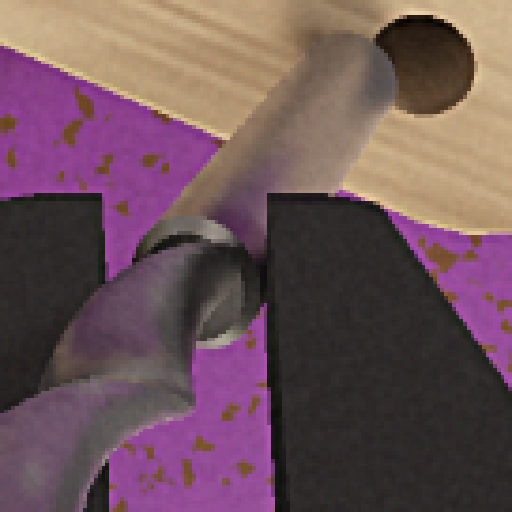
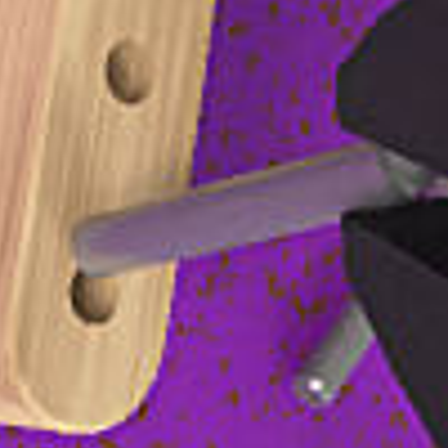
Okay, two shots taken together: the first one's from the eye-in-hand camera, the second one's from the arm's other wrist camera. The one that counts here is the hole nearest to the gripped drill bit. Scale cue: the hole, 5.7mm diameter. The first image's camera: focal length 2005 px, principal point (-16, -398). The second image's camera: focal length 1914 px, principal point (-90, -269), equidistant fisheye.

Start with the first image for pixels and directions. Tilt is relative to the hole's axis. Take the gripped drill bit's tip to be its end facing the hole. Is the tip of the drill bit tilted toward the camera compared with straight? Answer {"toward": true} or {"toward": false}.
{"toward": false}
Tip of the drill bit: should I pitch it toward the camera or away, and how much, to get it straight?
Toward, 7°
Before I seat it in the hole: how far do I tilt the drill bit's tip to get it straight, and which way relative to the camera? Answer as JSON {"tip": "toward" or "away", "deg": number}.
{"tip": "toward", "deg": 7}
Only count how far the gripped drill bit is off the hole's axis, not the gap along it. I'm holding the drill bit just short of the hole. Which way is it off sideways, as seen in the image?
Left.
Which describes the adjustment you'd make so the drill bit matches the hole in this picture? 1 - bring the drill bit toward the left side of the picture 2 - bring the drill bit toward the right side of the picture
2
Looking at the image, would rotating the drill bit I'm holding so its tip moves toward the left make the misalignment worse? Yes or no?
No
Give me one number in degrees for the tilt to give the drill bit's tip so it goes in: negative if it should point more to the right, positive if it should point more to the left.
+10°
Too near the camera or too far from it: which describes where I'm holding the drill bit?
Too far from it.
